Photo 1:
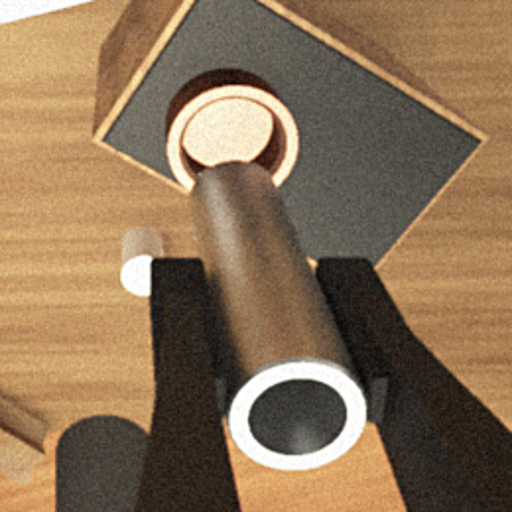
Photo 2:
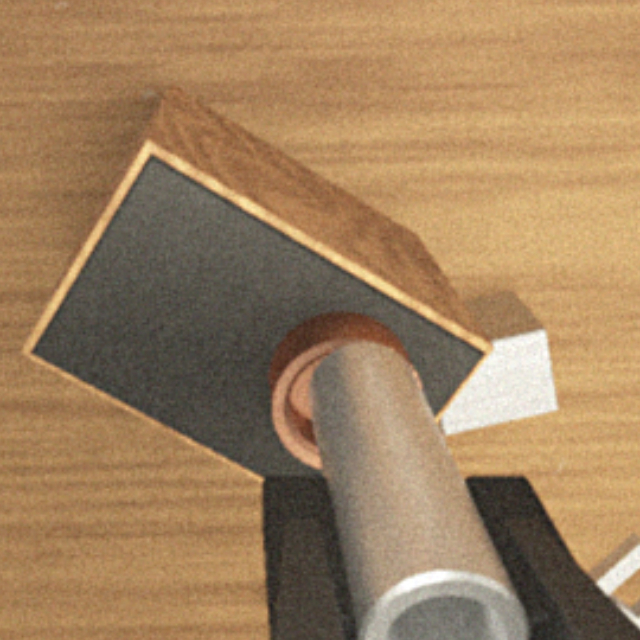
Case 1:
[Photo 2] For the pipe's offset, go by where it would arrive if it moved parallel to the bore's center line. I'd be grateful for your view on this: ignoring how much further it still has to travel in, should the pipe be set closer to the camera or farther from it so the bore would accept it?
farther

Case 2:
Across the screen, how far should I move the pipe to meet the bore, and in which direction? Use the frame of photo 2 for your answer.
3.2 mm to the left

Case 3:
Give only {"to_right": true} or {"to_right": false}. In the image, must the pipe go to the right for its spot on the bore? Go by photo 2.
{"to_right": false}
